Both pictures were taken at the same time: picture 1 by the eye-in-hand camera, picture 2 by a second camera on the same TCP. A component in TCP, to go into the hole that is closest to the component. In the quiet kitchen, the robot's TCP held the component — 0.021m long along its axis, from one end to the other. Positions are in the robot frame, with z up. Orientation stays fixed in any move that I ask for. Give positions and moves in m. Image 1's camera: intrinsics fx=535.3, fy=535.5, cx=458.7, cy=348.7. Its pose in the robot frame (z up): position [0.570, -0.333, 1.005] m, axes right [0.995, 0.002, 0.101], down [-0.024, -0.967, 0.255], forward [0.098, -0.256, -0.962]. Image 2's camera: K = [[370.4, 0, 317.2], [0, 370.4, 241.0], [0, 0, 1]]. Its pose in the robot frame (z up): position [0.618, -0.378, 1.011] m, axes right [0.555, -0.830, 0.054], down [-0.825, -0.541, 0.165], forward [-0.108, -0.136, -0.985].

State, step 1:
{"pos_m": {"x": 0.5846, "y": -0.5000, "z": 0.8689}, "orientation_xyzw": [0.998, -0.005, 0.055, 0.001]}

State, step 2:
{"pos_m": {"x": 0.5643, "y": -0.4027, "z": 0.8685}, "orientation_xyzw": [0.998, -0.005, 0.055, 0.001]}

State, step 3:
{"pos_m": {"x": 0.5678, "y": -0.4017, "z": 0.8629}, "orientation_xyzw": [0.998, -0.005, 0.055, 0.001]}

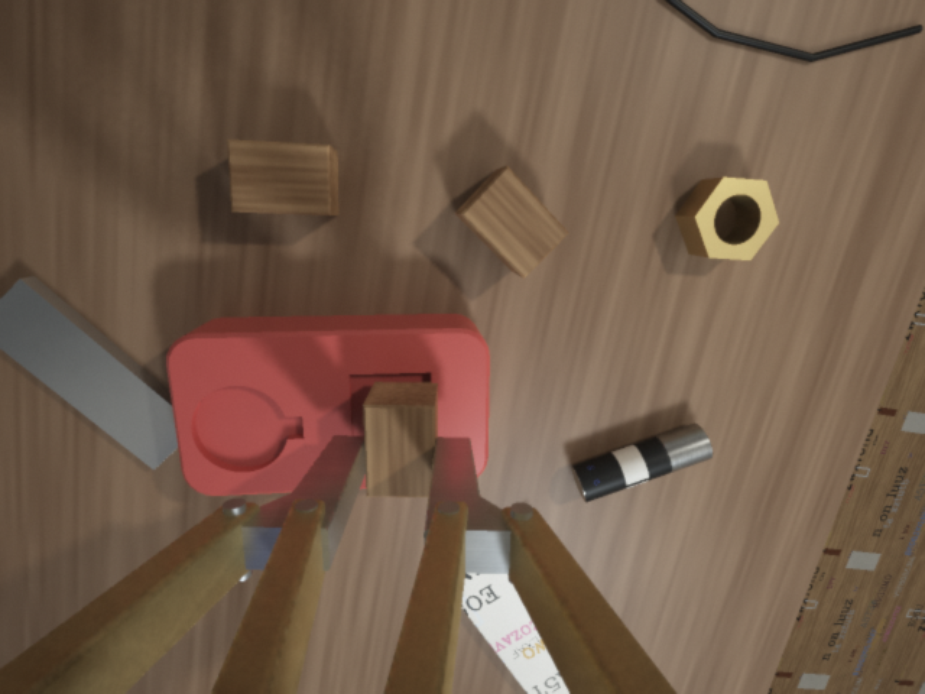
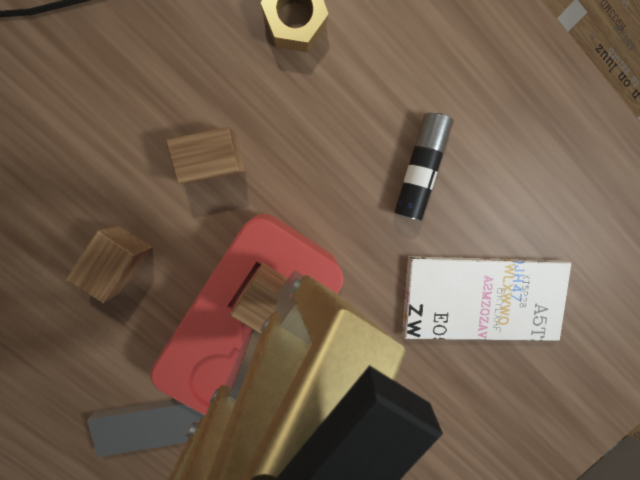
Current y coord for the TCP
-0.4017
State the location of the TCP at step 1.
{"x": 0.5846, "y": -0.5000, "z": 0.8689}
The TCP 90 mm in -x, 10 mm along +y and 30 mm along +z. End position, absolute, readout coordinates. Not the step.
{"x": 0.4778, "y": -0.3917, "z": 0.8929}
